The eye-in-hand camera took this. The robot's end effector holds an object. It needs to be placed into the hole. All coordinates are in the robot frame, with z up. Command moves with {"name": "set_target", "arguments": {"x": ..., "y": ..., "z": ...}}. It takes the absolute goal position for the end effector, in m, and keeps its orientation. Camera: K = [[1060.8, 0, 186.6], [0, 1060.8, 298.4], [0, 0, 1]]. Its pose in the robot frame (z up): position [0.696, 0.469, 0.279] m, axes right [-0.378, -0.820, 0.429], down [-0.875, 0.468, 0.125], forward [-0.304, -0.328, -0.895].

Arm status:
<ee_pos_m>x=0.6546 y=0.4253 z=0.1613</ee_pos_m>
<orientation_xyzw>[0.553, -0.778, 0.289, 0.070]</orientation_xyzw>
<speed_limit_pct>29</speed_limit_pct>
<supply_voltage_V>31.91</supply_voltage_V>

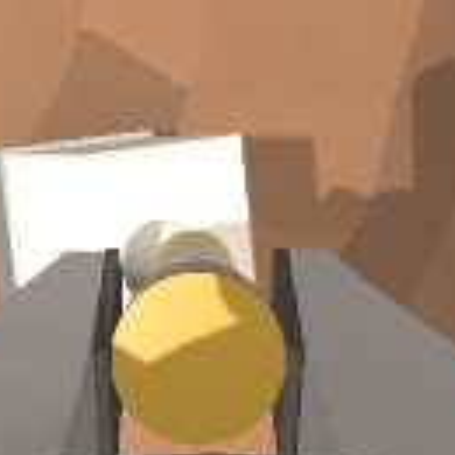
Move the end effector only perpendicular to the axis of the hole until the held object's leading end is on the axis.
{"name": "set_target", "arguments": {"x": 0.6527, "y": 0.4238, "z": 0.1613}}
